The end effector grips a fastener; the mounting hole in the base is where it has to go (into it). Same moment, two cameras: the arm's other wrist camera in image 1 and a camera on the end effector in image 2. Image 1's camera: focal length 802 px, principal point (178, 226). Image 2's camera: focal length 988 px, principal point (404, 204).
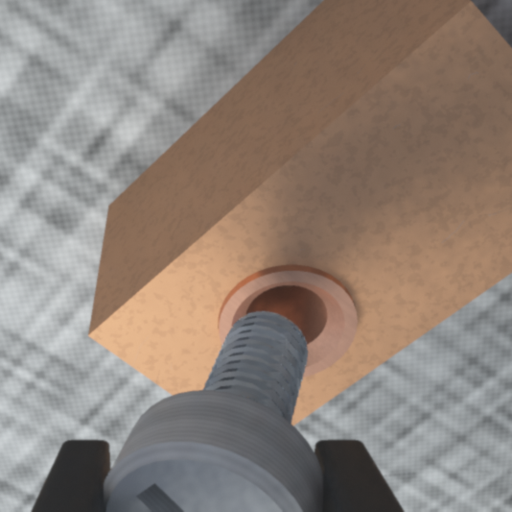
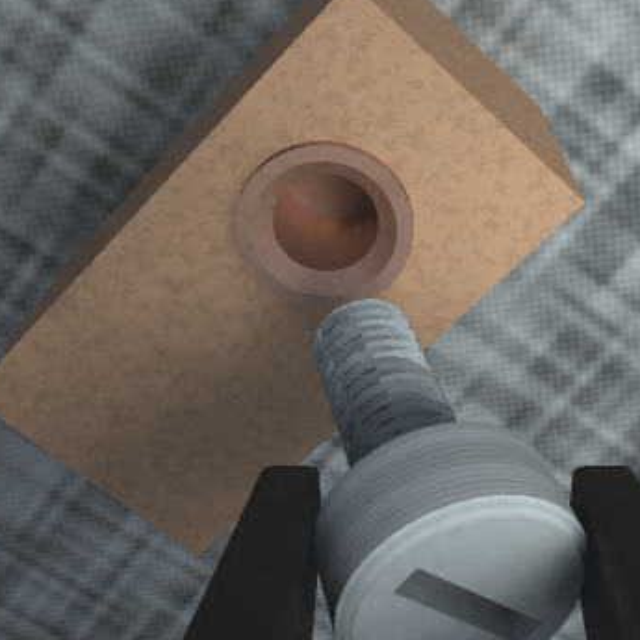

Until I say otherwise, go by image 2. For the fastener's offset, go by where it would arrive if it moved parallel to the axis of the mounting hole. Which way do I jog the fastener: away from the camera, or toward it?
toward
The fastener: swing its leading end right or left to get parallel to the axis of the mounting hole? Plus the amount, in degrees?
Right, 17°
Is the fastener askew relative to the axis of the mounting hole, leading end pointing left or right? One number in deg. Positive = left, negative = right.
17
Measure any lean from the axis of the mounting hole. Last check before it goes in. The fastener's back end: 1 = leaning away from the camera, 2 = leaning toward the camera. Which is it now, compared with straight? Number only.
1
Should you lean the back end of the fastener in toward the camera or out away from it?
toward
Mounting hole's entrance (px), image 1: (287, 327)
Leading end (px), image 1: (267, 345)
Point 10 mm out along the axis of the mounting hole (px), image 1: (296, 378)
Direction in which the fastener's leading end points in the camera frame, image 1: [0.28, -0.39, 0.88]
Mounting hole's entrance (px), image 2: (324, 230)
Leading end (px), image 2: (360, 339)
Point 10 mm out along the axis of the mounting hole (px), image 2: (316, 272)
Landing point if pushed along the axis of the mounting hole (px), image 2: (364, 285)
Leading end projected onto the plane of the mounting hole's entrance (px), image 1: (259, 288)
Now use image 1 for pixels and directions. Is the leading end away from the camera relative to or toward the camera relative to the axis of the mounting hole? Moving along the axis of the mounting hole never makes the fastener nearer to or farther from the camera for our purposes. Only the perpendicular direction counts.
Toward
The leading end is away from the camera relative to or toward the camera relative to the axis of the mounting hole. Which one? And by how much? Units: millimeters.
Toward, 7.1 mm
